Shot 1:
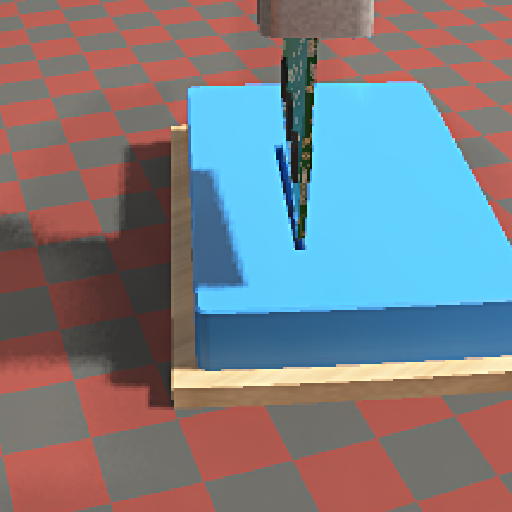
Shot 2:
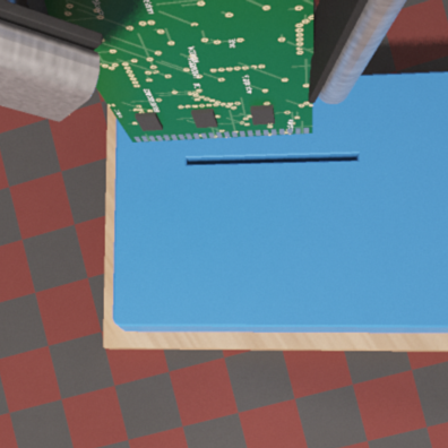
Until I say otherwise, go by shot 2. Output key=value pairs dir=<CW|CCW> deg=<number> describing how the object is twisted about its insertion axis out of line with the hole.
dir=CW deg=1.9

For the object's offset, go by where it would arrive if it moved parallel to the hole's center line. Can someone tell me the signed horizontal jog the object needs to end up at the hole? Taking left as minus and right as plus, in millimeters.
+15 mm

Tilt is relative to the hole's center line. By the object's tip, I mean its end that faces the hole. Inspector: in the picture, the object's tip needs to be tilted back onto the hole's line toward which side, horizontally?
Left

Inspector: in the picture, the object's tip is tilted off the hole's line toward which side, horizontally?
Right

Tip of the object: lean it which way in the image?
Left
